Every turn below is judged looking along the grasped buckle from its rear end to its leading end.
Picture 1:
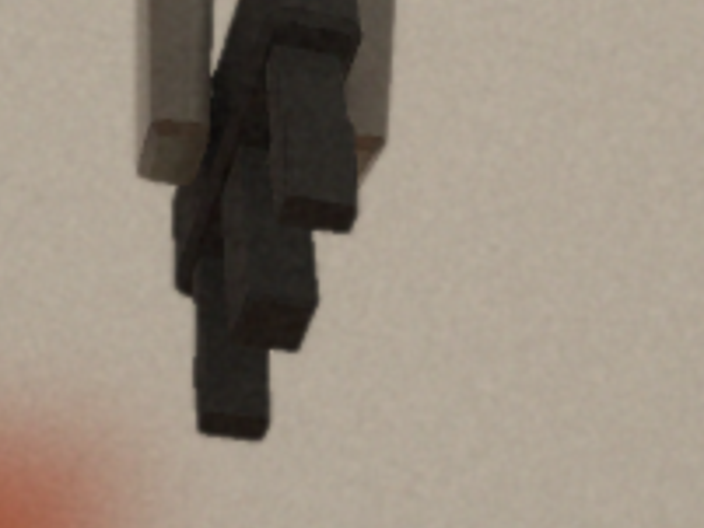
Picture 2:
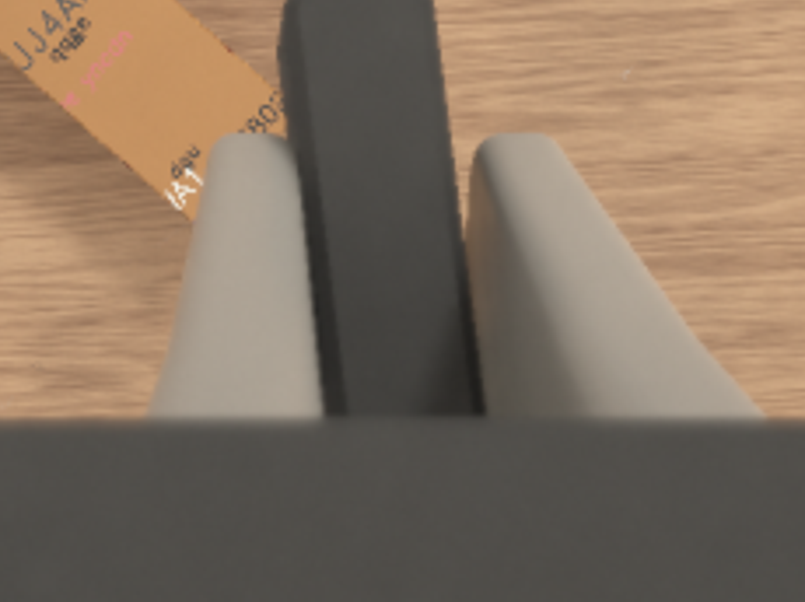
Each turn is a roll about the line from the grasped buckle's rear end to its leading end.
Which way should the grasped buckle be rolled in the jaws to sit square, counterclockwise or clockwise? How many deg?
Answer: clockwise, 7°
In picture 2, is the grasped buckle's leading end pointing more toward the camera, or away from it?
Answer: away
